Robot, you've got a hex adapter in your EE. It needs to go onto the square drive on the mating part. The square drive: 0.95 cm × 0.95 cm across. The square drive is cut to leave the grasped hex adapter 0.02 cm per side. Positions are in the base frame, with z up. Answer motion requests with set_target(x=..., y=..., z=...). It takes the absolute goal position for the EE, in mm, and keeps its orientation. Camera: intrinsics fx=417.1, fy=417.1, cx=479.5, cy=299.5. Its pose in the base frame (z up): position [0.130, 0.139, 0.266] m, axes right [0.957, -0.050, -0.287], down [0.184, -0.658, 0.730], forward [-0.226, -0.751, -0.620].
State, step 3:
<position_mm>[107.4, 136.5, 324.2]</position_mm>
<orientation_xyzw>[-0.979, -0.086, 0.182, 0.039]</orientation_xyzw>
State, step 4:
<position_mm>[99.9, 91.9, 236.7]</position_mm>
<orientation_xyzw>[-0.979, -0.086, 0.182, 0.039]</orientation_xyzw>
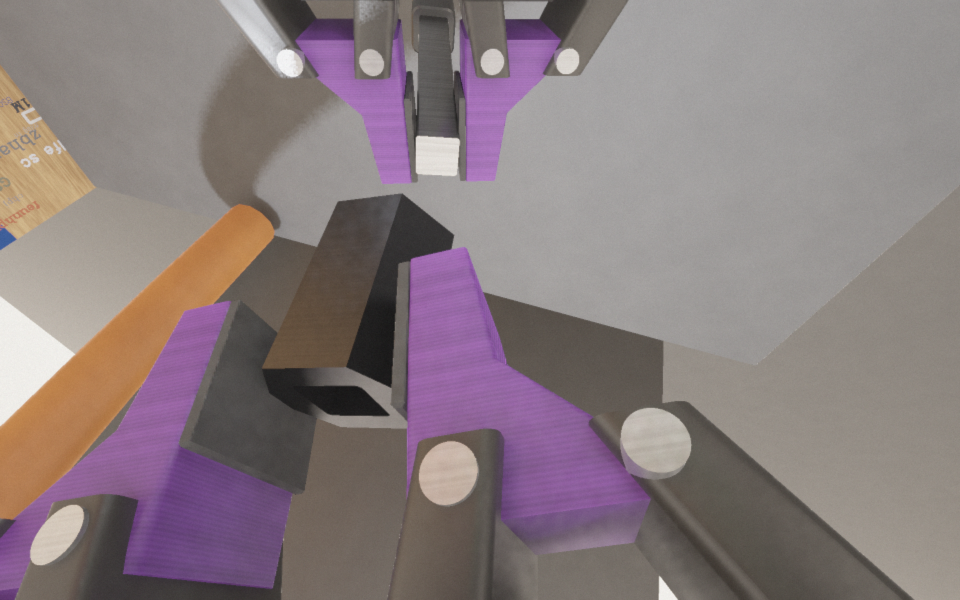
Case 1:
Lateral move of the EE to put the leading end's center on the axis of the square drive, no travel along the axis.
set_target(x=107.0, y=88.4, z=233.8)
